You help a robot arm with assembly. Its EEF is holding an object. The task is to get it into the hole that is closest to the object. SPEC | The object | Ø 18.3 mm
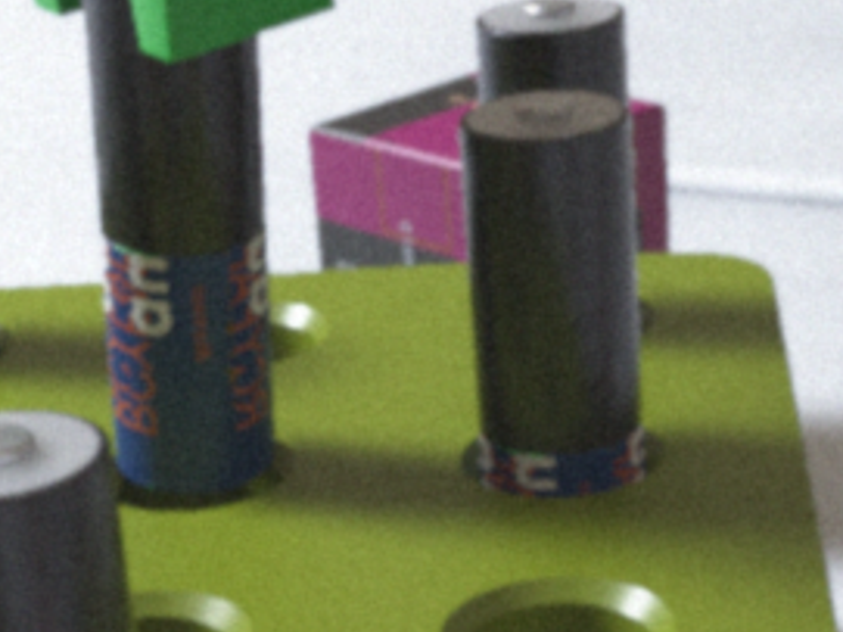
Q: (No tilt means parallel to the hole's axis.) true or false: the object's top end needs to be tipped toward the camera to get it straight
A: false
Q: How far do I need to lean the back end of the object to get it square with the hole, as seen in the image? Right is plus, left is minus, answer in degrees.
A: -3°
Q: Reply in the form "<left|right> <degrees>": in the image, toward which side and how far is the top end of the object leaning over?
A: right 3
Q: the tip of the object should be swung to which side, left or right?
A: right
